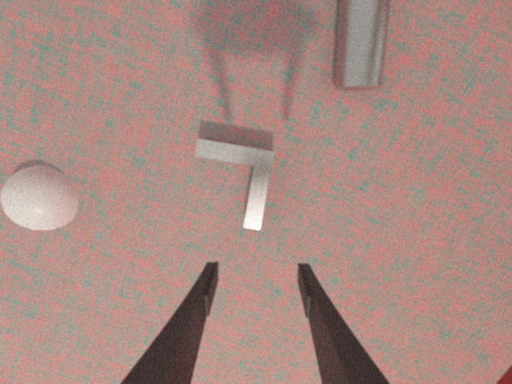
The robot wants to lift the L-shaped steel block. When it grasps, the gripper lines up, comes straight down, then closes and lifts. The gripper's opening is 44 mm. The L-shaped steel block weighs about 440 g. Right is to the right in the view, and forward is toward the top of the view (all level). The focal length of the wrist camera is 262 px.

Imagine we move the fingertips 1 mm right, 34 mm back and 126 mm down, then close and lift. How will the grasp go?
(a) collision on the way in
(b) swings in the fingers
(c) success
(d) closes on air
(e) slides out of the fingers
d

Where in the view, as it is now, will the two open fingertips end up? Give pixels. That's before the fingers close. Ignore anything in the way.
(239, 234) and (280, 235)

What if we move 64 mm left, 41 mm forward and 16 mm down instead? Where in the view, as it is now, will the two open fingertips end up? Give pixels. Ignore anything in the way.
(110, 192) and (186, 193)

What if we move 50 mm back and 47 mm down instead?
(230, 295) and (286, 296)
